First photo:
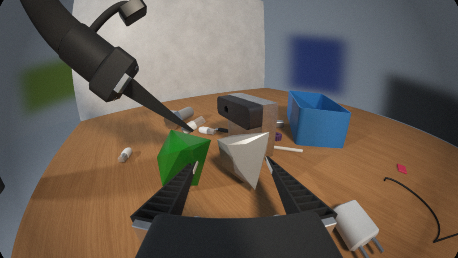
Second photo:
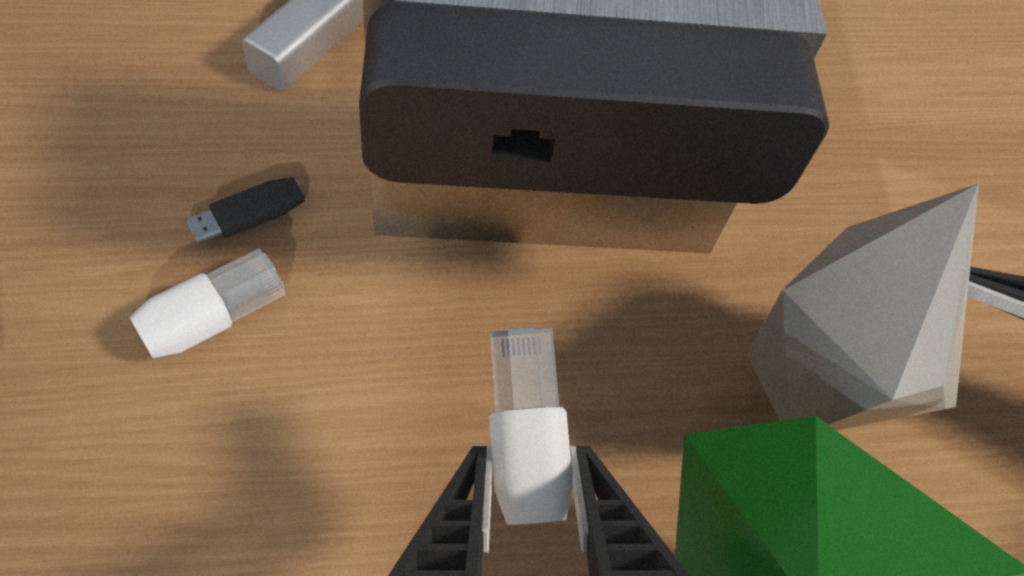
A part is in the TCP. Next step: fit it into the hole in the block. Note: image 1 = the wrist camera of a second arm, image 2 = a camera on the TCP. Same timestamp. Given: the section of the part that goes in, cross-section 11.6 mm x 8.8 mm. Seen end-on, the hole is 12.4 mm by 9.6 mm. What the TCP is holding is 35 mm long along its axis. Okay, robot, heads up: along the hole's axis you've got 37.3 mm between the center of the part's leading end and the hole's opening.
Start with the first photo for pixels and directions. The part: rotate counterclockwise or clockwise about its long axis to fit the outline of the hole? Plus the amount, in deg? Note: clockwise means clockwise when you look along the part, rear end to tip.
5.9° clockwise
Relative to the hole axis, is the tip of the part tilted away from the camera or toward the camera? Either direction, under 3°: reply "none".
none
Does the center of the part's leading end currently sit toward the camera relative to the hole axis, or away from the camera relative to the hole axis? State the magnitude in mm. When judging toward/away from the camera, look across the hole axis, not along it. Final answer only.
2.5 mm away
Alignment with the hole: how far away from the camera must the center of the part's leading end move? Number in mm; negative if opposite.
-2.5
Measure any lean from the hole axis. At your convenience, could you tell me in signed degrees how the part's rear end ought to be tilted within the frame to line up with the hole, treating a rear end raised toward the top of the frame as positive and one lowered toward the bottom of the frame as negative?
+19.0°
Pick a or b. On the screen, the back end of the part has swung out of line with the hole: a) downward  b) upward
a
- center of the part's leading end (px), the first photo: (203, 119)
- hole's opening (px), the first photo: (226, 109)
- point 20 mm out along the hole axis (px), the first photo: (214, 111)
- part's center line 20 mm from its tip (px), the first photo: (191, 126)
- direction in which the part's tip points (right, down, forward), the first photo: [0.77, -0.50, 0.39]
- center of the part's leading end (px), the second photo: (520, 332)
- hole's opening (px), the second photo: (522, 149)
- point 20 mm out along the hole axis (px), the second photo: (523, 230)
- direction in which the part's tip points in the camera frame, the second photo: [-0.08, -0.97, 0.21]
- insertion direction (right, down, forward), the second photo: [0.00, -0.86, 0.51]
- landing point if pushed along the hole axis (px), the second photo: (519, 175)
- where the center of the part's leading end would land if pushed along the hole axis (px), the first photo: (226, 115)
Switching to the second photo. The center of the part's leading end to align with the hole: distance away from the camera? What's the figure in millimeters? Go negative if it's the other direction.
-8.5
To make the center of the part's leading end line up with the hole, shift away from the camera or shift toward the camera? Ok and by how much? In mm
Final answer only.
8.5 mm toward
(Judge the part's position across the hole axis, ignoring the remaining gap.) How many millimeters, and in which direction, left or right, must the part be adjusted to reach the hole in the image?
0.8 mm, right
